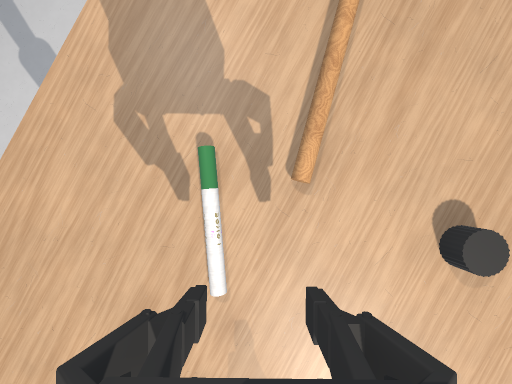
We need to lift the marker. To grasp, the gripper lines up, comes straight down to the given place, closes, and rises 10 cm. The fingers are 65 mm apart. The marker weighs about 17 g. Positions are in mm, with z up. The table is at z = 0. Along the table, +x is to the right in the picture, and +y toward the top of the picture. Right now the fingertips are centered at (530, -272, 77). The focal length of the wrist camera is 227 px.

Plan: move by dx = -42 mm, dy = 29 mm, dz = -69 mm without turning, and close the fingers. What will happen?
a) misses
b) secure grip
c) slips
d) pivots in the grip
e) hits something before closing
b

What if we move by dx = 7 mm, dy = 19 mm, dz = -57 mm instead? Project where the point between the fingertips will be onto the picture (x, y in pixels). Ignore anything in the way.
(264, 252)

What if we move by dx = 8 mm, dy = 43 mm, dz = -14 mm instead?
(267, 235)
